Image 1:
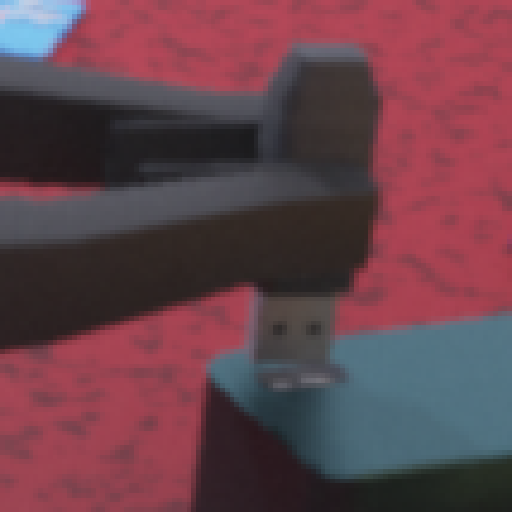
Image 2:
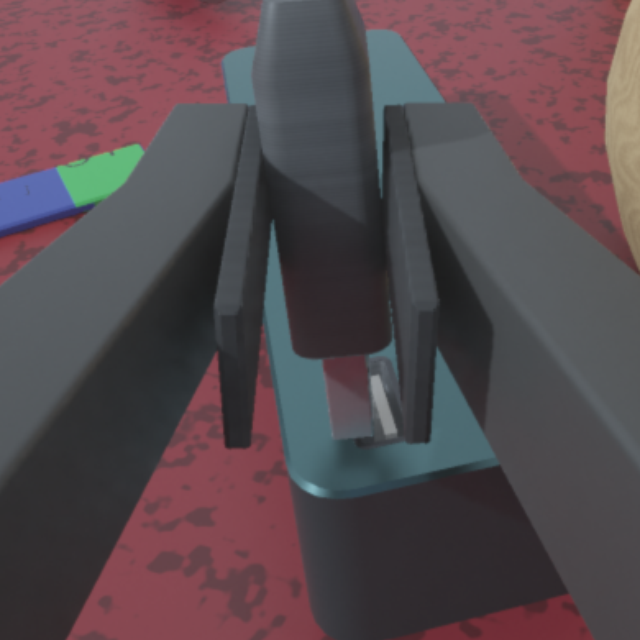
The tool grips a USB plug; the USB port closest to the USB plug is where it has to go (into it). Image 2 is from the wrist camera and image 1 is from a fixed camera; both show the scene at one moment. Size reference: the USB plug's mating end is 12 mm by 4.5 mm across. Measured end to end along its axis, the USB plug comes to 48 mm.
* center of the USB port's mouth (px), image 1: (301, 376)
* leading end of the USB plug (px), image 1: (286, 357)
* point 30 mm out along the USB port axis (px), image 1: (325, 186)
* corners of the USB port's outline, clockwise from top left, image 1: (255, 373), (331, 363), (348, 378), (272, 389)
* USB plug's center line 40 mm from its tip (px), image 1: (323, 102)
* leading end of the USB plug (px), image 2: (352, 400)
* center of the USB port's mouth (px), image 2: (373, 400)
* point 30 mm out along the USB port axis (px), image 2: (351, 171)
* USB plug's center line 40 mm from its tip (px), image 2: (313, 65)
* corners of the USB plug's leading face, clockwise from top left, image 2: (331, 367), (369, 363), (374, 437), (332, 441)
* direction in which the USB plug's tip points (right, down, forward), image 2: [0.07, 0.89, 0.45]
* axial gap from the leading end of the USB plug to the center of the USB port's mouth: 1.9 mm
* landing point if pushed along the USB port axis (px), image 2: (353, 413)
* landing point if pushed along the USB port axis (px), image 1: (285, 369)
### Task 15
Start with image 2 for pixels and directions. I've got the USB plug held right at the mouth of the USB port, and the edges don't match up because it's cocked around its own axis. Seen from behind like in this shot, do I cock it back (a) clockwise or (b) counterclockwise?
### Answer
b
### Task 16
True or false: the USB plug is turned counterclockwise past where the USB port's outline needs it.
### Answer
False
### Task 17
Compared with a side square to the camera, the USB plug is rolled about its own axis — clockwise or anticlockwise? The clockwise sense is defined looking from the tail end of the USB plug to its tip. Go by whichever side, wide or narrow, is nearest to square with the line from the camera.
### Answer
clockwise
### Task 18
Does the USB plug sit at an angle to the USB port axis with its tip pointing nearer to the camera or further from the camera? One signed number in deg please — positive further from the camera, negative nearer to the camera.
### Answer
-1
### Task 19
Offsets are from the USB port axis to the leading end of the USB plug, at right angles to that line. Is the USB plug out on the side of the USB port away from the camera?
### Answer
No
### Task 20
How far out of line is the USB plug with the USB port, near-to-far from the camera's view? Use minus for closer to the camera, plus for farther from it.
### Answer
-1.7 mm
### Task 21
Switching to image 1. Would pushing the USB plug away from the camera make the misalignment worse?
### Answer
Yes
